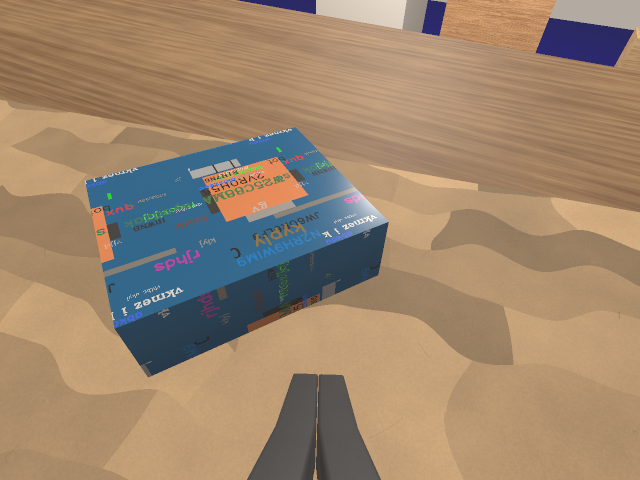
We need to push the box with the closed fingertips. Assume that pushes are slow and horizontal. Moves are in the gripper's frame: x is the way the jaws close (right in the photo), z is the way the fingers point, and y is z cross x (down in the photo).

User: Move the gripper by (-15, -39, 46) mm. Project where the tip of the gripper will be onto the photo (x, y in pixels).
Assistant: (288, 249)

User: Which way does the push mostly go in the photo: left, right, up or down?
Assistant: up

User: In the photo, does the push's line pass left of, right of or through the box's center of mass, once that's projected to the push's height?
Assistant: Right of it

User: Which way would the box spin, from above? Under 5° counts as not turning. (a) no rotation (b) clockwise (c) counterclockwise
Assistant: c
